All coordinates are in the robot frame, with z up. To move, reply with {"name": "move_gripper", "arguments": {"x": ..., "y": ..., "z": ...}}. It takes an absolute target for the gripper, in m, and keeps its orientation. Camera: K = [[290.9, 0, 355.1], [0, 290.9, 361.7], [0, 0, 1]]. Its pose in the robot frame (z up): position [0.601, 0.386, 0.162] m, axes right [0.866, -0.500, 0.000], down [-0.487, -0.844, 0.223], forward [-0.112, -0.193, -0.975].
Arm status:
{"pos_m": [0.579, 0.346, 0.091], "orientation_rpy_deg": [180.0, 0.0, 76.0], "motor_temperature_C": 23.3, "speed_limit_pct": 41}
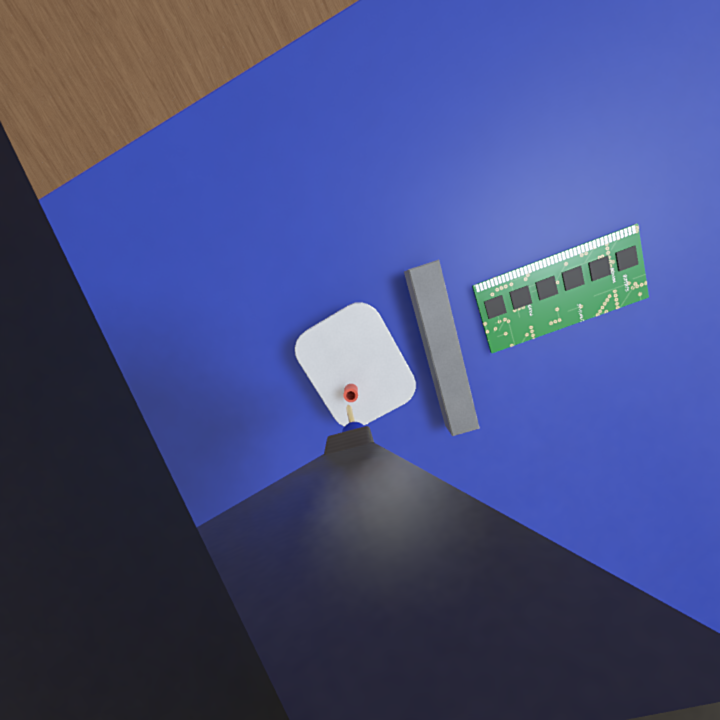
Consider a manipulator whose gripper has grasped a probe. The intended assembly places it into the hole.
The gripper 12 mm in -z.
{"name": "move_gripper", "arguments": {"x": 0.579, "y": 0.346, "z": 0.079}}
